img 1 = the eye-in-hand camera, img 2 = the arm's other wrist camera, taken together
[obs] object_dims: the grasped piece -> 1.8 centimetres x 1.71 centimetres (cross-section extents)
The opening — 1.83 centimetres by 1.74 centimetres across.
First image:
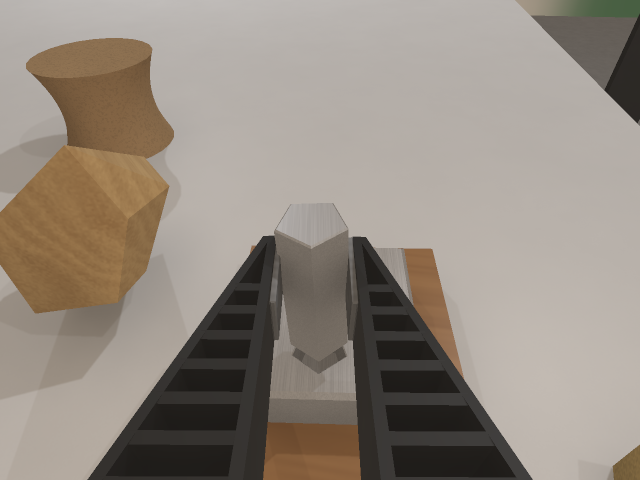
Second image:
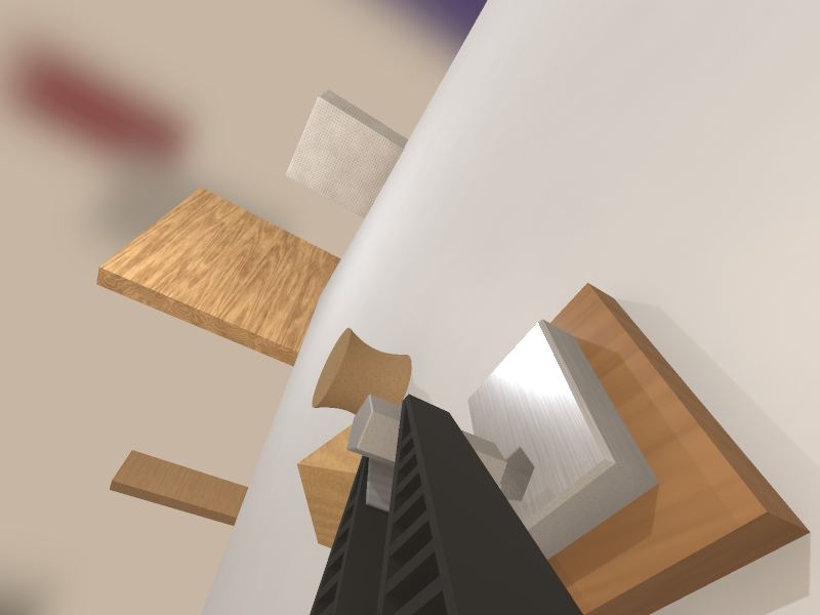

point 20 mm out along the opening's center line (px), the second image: [466, 455]
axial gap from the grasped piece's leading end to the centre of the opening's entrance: 11 mm
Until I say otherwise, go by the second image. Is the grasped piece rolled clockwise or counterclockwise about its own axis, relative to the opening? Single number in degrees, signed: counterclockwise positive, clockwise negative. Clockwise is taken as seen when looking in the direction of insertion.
2
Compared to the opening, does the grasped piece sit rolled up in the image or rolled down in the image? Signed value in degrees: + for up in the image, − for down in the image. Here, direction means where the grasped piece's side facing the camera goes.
2
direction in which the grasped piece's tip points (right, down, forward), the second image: [0.87, 0.41, 0.26]
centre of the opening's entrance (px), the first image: [319, 347]
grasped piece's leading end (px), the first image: [318, 336]
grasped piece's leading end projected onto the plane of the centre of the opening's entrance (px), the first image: [319, 354]
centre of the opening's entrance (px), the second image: [514, 474]
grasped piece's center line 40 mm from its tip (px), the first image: [312, 245]
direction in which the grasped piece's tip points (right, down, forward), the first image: [0.04, 0.74, 0.67]
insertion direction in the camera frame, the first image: [0.01, 0.74, 0.67]
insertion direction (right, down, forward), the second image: [0.86, 0.43, 0.28]
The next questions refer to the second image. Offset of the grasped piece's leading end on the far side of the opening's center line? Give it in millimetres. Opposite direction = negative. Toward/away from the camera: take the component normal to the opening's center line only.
-2
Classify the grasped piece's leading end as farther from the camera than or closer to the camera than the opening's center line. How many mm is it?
closer, 2 mm
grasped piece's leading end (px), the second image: [490, 472]
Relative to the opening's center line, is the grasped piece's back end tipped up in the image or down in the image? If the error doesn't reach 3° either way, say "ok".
ok
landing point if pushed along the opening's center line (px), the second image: [516, 482]
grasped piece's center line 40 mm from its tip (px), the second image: [383, 432]
